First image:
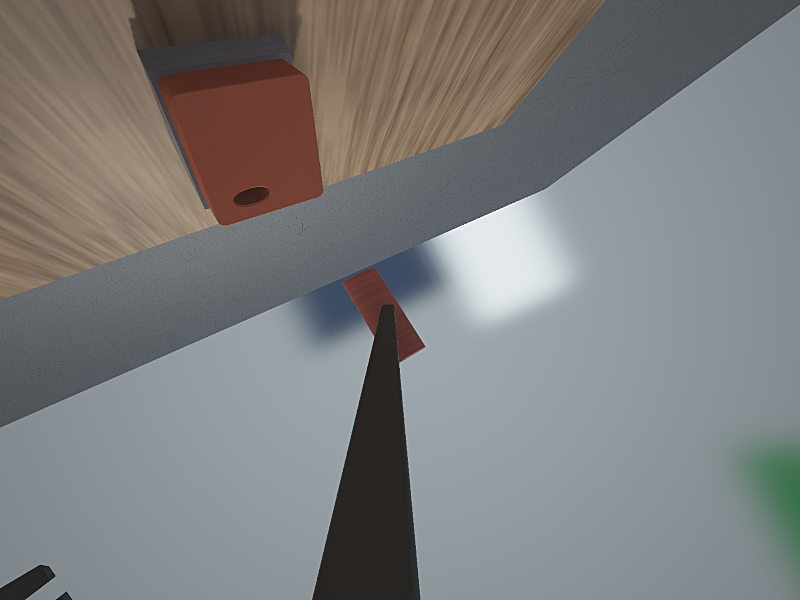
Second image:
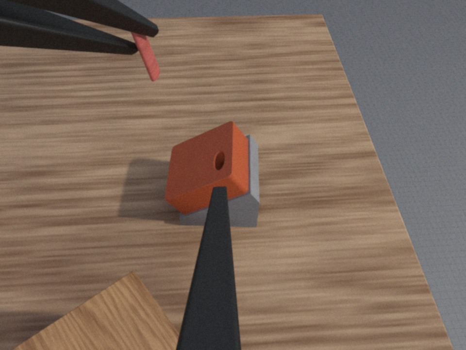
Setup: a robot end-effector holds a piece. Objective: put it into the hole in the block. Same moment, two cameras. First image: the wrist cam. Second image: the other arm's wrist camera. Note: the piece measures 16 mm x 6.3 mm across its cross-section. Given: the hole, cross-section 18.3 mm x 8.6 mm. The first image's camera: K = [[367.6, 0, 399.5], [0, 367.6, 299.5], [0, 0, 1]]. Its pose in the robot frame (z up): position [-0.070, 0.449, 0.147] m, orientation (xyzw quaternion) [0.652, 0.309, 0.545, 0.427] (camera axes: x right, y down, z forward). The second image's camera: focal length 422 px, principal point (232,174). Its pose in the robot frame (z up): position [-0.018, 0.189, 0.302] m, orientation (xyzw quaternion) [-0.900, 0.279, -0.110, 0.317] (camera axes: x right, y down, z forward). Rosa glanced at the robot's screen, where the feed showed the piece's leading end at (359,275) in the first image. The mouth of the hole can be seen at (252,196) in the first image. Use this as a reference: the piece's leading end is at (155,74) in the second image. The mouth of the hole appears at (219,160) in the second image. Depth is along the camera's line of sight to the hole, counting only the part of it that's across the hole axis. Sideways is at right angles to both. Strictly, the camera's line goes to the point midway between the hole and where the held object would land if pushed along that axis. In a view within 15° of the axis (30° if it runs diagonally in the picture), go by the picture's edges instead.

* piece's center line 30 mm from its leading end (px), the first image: (397,337)
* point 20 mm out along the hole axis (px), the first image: (266,217)
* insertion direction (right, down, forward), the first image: [-0.56, -0.64, 0.53]
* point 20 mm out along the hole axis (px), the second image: (204,144)
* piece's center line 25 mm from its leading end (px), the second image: (141,41)
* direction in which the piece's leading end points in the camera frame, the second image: [0.20, 0.64, 0.75]
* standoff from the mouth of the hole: 78 mm
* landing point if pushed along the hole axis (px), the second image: (219,143)
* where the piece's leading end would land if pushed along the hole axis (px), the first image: (285,186)
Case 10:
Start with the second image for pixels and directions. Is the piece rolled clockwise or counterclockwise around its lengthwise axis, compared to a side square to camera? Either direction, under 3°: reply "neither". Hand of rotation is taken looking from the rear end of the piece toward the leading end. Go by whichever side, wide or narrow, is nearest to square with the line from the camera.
clockwise
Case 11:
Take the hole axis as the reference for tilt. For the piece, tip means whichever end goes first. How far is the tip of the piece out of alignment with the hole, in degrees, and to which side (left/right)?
18 degrees, left
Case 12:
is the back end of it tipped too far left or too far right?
right
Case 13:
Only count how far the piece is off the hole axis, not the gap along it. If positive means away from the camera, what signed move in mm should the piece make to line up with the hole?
-15 mm
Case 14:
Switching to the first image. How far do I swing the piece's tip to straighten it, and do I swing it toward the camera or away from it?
19°, away from the camera
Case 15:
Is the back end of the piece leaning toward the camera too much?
No
